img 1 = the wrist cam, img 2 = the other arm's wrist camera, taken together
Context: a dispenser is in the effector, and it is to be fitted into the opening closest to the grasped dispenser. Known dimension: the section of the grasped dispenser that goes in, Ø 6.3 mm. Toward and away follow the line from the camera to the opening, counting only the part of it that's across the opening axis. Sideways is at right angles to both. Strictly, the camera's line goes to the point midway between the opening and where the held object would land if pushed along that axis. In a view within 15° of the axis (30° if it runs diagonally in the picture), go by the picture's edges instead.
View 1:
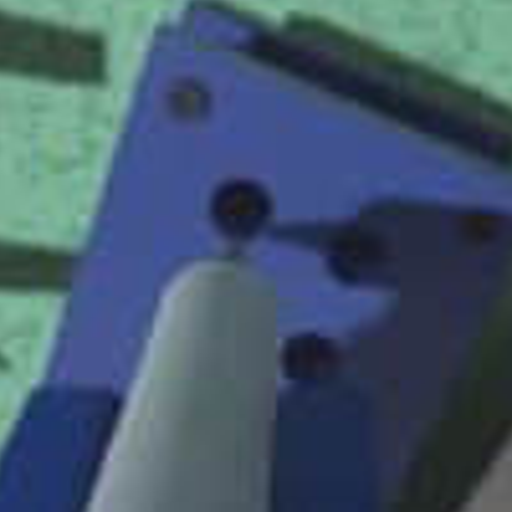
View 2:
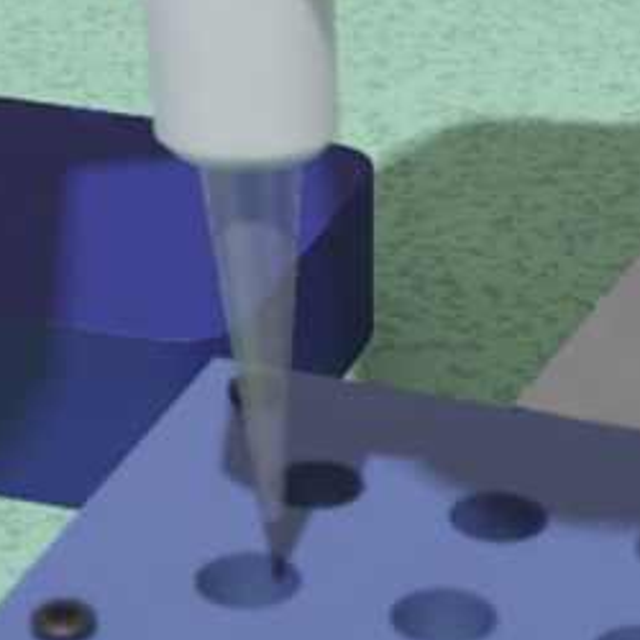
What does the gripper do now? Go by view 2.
Swing the dispenser's rear end 2.3° to the near side, pivoting on its leading end. Move the dispenser 2 mm left. Then guide it straight in.
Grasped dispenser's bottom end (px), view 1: [237, 239]
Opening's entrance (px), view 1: [241, 210]
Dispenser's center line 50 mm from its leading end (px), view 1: [198, 432]
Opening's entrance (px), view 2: [248, 580]
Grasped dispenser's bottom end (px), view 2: [272, 516]
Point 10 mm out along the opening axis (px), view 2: [242, 449]
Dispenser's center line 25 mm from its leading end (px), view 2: [248, 140]
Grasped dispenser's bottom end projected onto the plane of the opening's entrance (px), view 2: [274, 579]
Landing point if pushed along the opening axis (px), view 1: [242, 226]
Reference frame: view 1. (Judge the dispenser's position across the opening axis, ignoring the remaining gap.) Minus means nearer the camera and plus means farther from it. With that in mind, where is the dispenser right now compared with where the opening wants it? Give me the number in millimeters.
+2 mm
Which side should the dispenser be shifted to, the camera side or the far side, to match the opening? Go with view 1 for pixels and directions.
The camera side, 2 mm.
